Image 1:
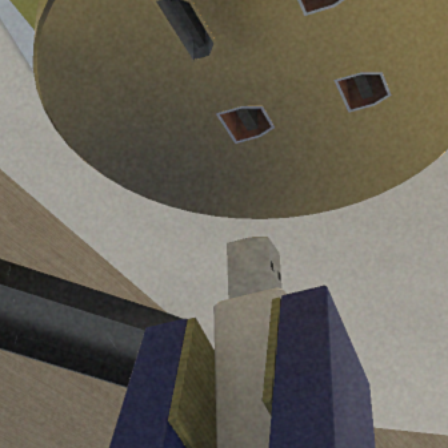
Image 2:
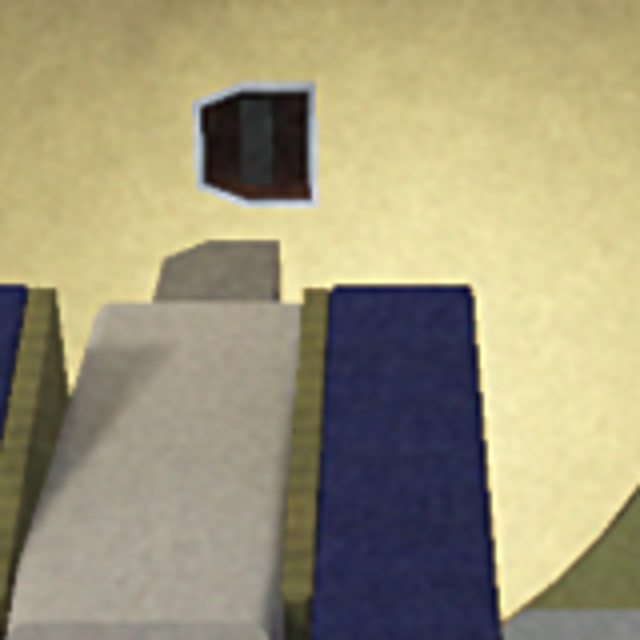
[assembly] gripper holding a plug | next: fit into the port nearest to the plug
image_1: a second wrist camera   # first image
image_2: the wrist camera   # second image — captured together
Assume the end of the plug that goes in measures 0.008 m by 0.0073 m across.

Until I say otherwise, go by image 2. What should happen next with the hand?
It's lined up and straight, so slide it straight in.
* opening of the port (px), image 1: (247, 122)
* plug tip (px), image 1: (254, 248)
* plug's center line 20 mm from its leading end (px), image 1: (259, 348)
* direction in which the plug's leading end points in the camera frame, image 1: [-0.10, -0.85, 0.51]
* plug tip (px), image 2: (223, 297)
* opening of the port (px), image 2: (255, 145)
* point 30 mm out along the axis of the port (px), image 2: (222, 305)
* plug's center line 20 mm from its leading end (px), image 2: (196, 437)
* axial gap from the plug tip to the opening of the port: 29 mm
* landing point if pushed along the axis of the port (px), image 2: (255, 143)
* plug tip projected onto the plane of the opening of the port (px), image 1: (247, 123)
